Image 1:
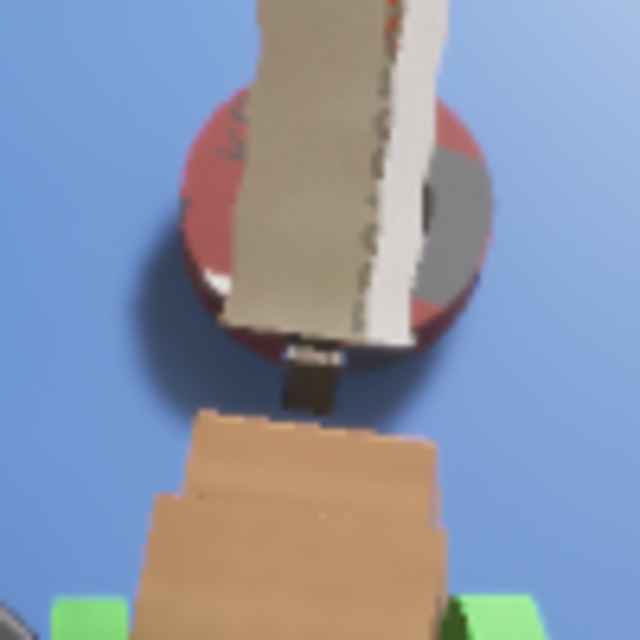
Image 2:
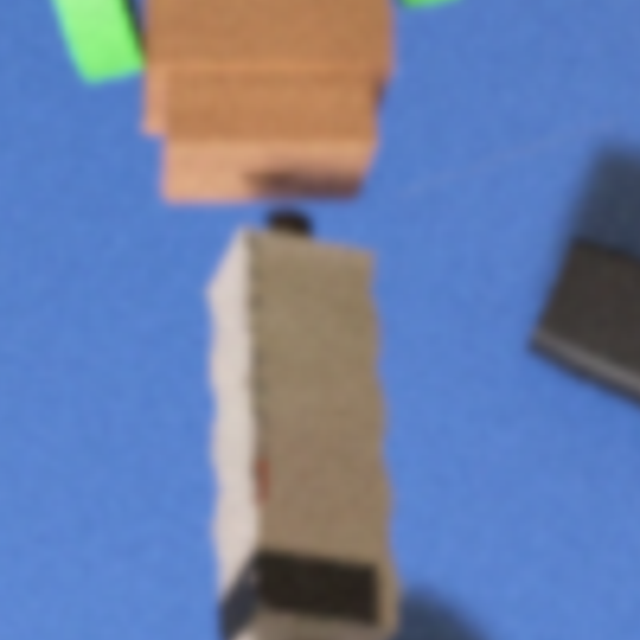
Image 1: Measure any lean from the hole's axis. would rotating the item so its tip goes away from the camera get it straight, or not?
no

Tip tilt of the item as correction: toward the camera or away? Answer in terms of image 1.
As correction, the tip should be tilted 23.1° toward the camera.

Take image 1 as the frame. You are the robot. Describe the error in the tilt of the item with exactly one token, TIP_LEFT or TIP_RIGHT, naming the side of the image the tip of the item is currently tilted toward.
TIP_RIGHT

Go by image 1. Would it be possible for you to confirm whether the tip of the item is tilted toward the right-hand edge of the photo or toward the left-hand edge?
It is tilted toward the right-hand edge.

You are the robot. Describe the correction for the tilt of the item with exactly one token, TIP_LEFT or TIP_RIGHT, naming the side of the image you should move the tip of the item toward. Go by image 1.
TIP_LEFT

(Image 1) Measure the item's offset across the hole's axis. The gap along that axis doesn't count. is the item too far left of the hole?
yes
